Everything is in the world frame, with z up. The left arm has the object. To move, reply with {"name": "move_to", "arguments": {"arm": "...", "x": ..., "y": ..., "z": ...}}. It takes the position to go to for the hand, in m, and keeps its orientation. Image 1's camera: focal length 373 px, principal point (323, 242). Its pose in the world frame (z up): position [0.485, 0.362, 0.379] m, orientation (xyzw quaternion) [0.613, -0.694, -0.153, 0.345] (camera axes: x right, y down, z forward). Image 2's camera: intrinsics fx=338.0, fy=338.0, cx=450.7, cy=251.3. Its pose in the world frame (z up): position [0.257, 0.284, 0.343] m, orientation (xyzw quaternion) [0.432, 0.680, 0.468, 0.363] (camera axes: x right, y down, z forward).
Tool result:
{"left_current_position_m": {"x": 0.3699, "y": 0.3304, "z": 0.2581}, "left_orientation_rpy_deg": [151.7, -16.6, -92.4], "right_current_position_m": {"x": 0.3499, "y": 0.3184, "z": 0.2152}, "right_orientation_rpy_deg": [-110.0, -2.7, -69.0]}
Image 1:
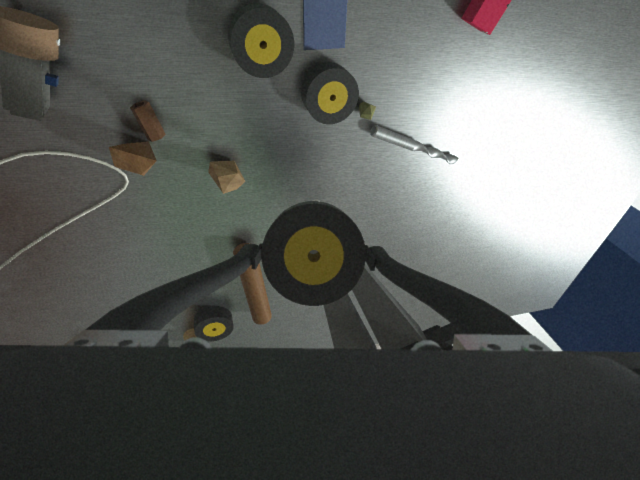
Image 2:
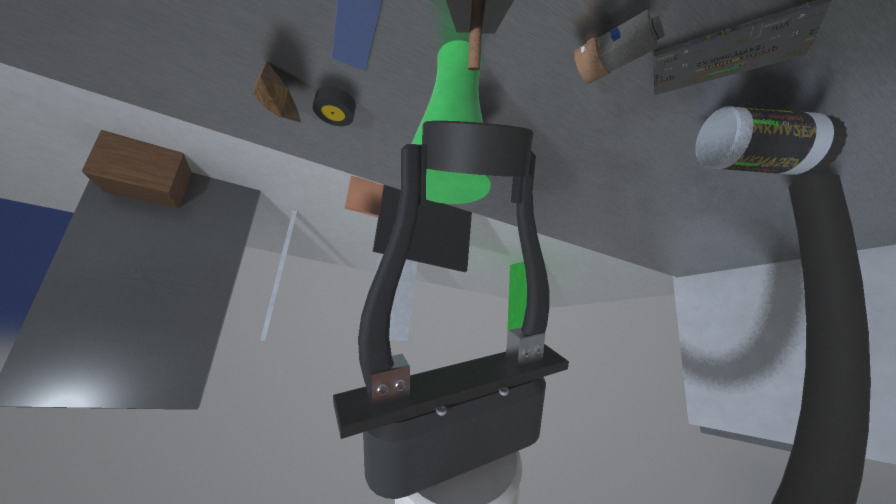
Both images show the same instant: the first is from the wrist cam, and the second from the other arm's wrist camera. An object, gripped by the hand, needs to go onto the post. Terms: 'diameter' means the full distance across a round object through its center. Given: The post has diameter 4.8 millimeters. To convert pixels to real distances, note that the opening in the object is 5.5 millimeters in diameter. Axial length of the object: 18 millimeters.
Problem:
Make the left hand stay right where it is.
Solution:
{"name": "move_to", "arguments": {"arm": "left", "x": 0.3699, "y": 0.3304, "z": 0.2581}}
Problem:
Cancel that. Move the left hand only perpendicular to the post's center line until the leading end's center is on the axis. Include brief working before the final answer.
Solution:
Now at {"x": 0.3699, "y": 0.3304, "z": 0.2581}
Move by {"x": 0.0031, "y": -0.0018, "z": -0.0013}
x: 0.3699 + 0.0031 = 0.3730
y: 0.3304 - 0.0018 = 0.3286
z: 0.2581 - 0.0013 = 0.2568
Answer: {"name": "move_to", "arguments": {"arm": "left", "x": 0.3730, "y": 0.3286, "z": 0.2568}}
